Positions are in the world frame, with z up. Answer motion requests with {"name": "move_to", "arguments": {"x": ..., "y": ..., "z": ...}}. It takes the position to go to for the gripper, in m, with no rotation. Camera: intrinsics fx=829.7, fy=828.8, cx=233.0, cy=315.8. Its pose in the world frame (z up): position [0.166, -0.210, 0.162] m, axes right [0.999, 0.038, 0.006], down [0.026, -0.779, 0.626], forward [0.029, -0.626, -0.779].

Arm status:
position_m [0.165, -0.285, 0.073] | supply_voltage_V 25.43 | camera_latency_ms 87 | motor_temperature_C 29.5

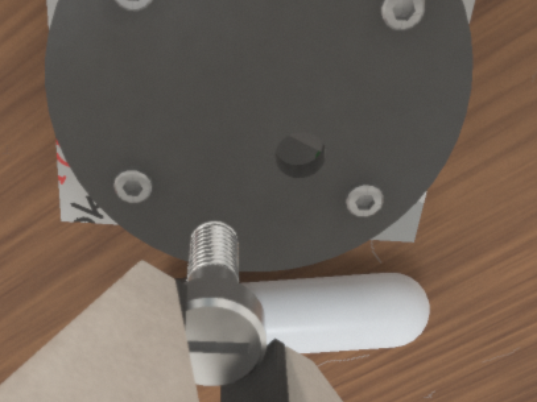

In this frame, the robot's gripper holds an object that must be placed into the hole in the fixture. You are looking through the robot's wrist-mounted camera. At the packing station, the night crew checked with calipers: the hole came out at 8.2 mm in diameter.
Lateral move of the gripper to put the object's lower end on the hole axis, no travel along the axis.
{"name": "move_to", "arguments": {"x": 0.178, "y": -0.273, "z": 0.073}}
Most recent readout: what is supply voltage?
25.43 V
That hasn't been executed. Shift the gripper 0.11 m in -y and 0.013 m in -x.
{"name": "move_to", "arguments": {"x": 0.152, "y": -0.395, "z": 0.073}}
